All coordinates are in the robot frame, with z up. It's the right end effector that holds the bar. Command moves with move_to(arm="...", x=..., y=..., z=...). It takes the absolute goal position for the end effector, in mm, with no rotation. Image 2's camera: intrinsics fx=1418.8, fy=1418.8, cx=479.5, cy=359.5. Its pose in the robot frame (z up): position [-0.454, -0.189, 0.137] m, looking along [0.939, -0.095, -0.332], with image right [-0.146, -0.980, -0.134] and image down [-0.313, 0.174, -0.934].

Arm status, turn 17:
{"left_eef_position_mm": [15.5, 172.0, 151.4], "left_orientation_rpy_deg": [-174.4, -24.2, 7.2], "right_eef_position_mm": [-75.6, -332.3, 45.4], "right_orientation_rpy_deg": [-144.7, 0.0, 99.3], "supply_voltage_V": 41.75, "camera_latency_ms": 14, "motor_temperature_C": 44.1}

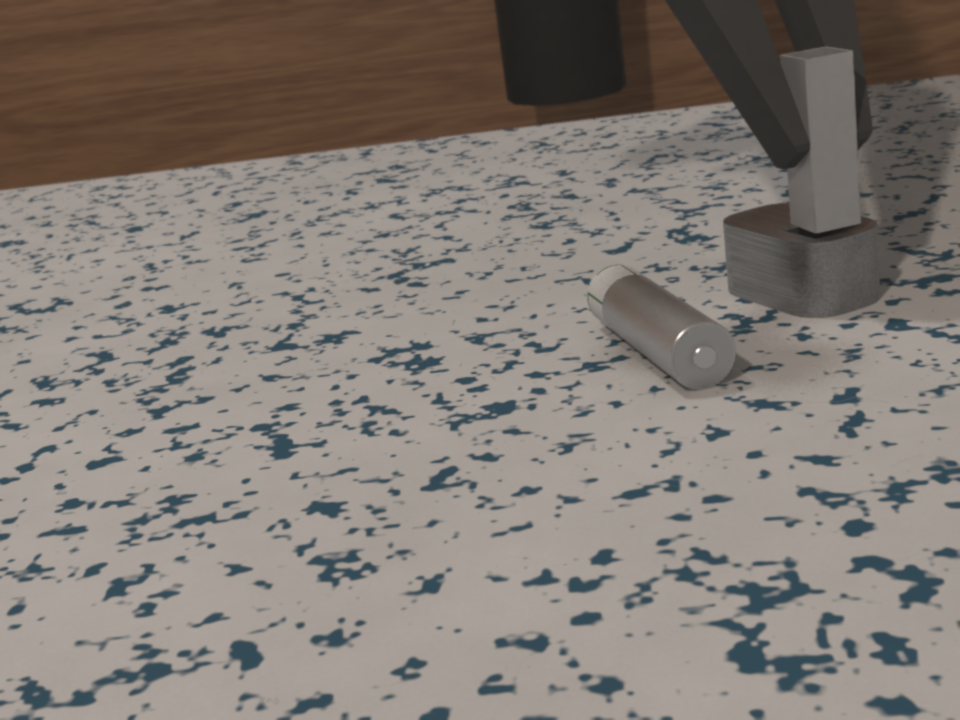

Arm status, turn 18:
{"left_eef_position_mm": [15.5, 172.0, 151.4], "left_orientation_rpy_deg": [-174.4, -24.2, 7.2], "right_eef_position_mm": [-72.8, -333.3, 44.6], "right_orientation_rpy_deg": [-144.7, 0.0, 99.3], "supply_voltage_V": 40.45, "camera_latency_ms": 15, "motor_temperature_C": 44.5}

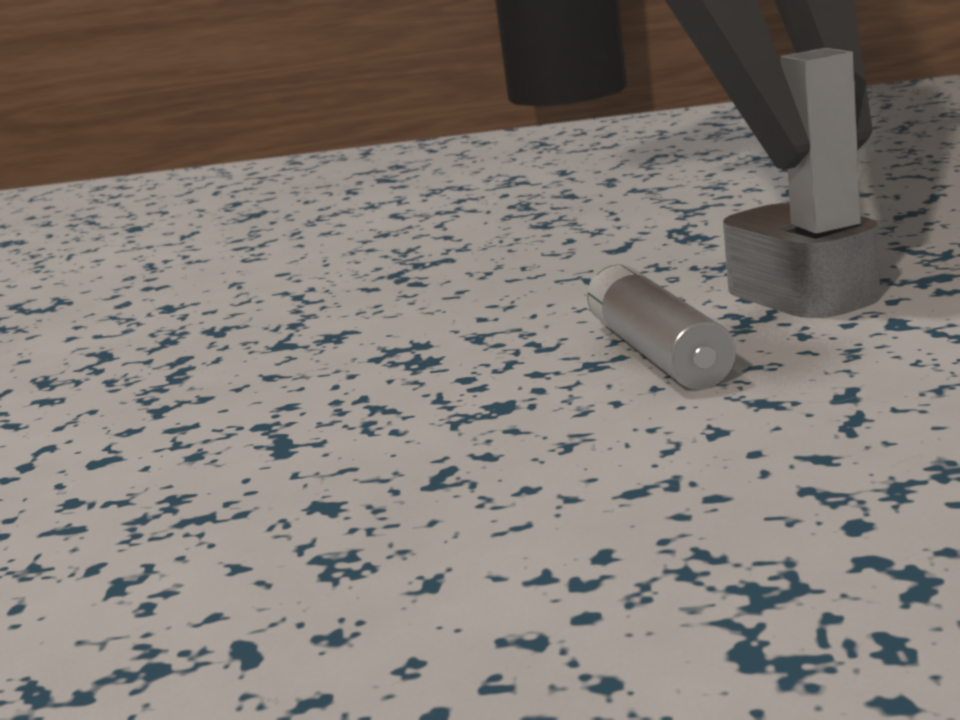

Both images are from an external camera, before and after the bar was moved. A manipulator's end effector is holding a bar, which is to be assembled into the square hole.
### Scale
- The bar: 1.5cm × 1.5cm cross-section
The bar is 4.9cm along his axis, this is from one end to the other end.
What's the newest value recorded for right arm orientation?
[-144.7, 0.0, 99.3]
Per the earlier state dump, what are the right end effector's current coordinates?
[-72.8, -333.3, 44.6]
